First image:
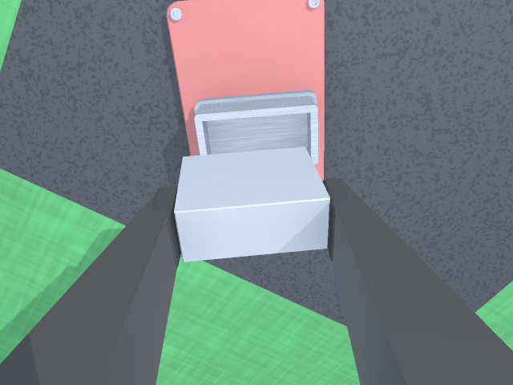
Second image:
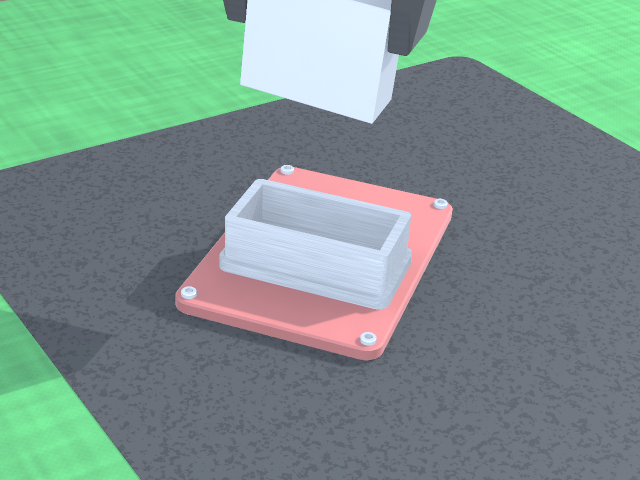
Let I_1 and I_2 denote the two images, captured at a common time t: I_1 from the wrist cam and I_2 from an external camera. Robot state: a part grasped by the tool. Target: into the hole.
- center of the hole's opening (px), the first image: [258, 140]
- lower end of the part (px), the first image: [246, 173]
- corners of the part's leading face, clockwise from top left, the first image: [182, 156], [305, 146], [304, 189], [189, 199]
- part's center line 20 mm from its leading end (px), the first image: [249, 197]
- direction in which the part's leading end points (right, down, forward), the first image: [-0.09, -0.50, 0.86]
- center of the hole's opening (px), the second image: [318, 216]
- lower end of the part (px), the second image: [315, 92]
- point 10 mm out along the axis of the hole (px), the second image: [320, 193]
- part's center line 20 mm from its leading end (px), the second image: [322, 42]
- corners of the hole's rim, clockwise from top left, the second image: [262, 184], [400, 215], [379, 250], [236, 216]
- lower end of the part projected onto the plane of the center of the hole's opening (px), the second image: [309, 206]
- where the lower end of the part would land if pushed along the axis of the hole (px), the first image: [246, 132]
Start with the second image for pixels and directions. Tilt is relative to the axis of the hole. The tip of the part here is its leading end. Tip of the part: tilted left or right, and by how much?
Left by 4°
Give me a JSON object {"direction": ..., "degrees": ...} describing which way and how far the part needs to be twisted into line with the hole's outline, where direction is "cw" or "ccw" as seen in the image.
{"direction": "ccw", "degrees": 2}
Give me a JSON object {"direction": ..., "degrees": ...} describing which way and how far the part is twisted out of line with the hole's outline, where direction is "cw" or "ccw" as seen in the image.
{"direction": "cw", "degrees": 2}
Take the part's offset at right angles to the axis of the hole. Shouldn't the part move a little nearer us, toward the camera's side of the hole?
Yes
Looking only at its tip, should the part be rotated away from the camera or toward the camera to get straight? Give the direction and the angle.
Toward the camera, 2°
